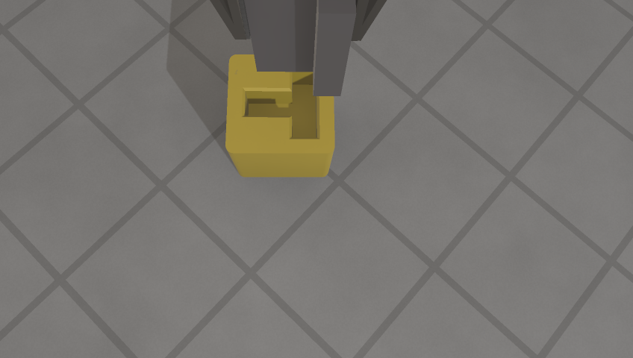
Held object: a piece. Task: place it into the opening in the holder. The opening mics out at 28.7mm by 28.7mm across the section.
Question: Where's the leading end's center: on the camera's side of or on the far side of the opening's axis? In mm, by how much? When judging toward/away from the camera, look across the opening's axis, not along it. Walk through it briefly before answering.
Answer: Leading end at [298, 59], opening at [280, 102]
Gap along the axis ≈ 27.9 mm
Pushed straight in, it lands at [298, 95]
Its miss has a component of 6.8 px away from the camera
Scale that way ≈ 2.31 px/mm
Offset = 6.8 / 2.31 = 2.9 mm
Answer: far side, 2.9 mm

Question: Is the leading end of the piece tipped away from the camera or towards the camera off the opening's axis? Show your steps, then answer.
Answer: Leading end at [298, 59]
20 mm back along its center line: [298, 21]
If it were straight, that would be at [298, 24]
The difference has a component of 2.7 px away from the camera
At about 2.99 px/mm, that's 2.7 / 2.99 = 0.9 mm
Its top leans asin(0.9 / 20) = 3° that way, so its leading end points towards the camera
Answer: towards
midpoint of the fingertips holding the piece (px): [298, 24]
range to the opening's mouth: 17.6 cm
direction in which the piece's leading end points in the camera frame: [-0.03, 0.29, 0.96]
